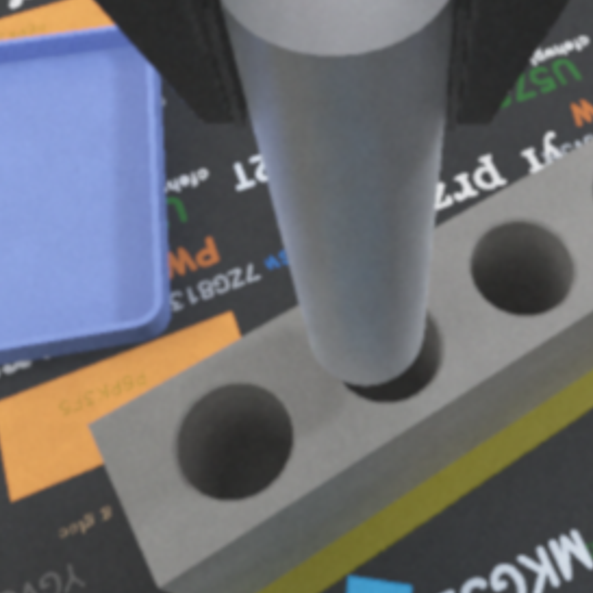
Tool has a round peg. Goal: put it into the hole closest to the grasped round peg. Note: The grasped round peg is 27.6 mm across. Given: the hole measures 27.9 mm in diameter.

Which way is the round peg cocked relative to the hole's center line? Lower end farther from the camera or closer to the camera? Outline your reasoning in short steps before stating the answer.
Lower end at (366, 328)
50 mm back along its center line: (359, 238)
If it were straight, that would be at (357, 231)
The difference has a component of 6.9 px closer to the camera
At about 4.72 px/mm, that's 6.9 / 4.72 = 1.5 mm
Its top leans asin(1.5 / 50) = 2° that way, so its lower end points farther from the camera
Answer: Farther
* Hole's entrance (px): (386, 347)
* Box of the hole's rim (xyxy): [331, 296, 441, 402]
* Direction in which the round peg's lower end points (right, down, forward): [-0.01, 0.50, 0.87]
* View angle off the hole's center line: 20°
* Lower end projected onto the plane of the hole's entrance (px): (367, 347)
